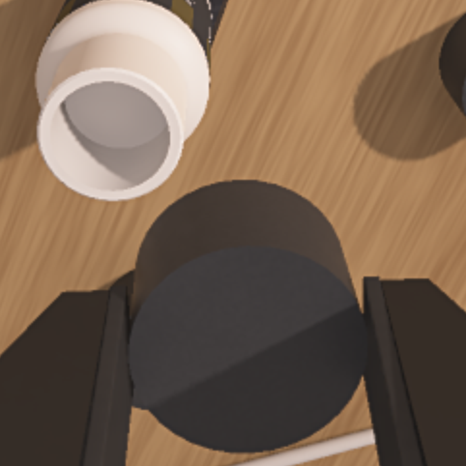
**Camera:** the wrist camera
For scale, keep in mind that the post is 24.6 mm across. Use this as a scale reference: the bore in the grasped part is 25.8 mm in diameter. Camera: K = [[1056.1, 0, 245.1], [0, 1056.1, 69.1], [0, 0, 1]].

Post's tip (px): [110, 137]
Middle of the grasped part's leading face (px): [240, 274]
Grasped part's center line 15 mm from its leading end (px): [246, 333]
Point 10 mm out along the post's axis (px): [103, 163]
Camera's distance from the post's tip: 17.9 cm
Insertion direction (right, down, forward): [-0.02, -0.35, 0.94]
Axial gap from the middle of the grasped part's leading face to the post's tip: 33 mm
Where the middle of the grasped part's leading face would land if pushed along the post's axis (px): [237, 170]
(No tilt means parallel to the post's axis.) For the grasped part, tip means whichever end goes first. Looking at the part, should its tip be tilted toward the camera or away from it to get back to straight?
toward
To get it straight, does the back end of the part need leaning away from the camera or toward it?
Away from the camera
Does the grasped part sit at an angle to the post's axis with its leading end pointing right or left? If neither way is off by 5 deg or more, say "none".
none
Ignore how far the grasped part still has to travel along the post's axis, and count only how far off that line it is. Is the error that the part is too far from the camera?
Yes
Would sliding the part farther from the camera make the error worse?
Yes
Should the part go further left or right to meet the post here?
left
